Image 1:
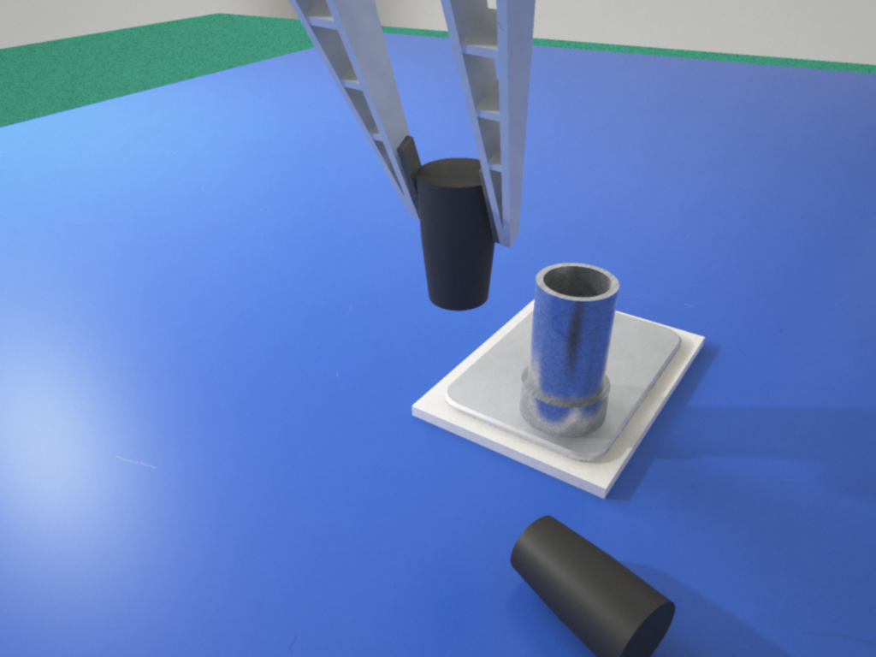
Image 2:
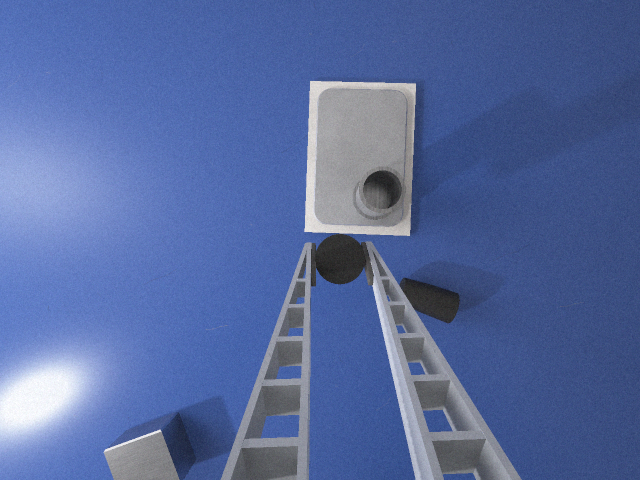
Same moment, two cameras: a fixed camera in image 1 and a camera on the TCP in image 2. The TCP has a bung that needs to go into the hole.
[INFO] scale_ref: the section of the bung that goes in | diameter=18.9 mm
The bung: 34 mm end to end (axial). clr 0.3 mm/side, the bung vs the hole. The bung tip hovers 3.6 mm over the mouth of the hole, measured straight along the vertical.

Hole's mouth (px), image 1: (577, 281)
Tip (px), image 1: (458, 295)
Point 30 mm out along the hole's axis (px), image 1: (589, 180)
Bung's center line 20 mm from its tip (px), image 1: (458, 226)
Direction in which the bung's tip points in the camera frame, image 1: [0.02, 0.84, 0.55]
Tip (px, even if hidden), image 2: (339, 251)
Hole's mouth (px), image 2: (382, 189)
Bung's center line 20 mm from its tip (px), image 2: (339, 255)
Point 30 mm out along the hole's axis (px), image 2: (391, 180)
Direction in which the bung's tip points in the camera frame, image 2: [0.03, -0.05, 1.00]
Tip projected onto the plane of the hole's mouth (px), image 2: (339, 251)
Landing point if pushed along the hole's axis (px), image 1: (458, 306)

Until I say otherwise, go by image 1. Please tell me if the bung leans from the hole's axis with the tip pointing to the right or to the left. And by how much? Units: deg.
1 degree right

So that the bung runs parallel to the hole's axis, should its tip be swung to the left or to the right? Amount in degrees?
1 degree left

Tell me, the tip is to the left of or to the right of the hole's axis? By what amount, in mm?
32.3 mm left

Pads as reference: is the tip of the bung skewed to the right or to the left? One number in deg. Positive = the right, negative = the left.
+4

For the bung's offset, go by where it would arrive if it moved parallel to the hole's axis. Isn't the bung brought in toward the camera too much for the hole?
Yes

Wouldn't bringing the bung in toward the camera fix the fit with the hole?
No
